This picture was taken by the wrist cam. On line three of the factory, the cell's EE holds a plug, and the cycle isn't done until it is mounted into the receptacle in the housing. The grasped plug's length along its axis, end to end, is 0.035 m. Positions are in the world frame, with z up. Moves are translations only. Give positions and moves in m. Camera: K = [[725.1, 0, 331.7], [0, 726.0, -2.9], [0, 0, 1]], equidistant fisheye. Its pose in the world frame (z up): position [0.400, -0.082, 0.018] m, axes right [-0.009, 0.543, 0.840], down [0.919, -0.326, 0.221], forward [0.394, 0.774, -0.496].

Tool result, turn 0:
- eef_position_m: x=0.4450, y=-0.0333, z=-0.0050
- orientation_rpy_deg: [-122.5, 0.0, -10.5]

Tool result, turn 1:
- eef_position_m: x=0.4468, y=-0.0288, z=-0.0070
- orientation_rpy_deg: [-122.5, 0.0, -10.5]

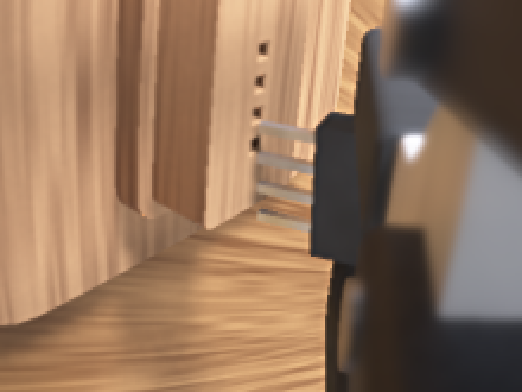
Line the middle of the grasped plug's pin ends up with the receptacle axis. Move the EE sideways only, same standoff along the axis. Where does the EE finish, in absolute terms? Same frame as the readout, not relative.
x=0.4386, y=-0.0275, z=-0.0070
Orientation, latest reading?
[-122.5, 0.0, -10.5]
